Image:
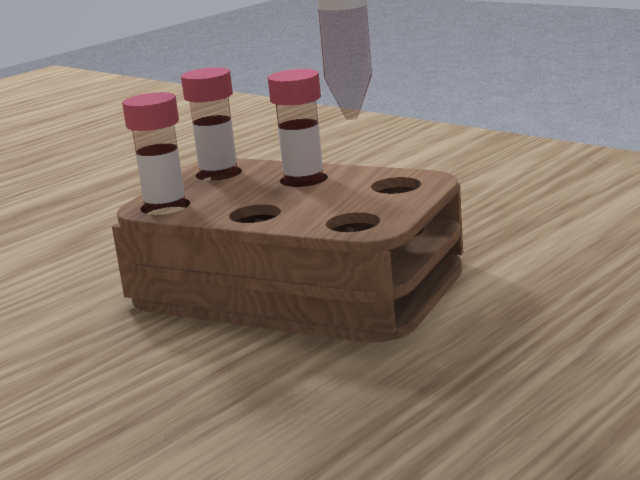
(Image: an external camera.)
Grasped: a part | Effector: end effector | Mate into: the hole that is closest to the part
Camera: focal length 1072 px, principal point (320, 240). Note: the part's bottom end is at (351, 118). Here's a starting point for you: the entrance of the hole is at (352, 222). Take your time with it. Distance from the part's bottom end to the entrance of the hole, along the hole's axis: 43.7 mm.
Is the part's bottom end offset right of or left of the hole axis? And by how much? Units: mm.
2.9 mm right
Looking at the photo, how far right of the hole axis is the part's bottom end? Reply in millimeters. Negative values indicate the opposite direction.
2.9
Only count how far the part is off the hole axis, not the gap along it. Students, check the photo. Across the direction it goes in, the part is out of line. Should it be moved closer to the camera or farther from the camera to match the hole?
Farther
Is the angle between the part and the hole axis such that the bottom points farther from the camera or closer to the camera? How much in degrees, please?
0°
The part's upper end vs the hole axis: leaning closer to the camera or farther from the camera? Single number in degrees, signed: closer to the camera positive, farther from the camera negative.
0
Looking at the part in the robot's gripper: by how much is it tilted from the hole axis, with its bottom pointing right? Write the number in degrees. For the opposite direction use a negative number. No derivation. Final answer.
0
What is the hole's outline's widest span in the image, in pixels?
55
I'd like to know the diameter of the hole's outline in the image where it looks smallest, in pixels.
19
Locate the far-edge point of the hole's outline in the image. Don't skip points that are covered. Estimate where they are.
(352, 212)
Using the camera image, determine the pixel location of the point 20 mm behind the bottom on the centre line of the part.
(347, 66)
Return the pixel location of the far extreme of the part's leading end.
(351, 116)
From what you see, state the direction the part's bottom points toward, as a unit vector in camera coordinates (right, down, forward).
[0.09, 0.93, 0.37]
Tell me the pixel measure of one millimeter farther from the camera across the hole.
0.9
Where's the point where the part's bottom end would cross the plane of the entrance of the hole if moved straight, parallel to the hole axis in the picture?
(360, 225)
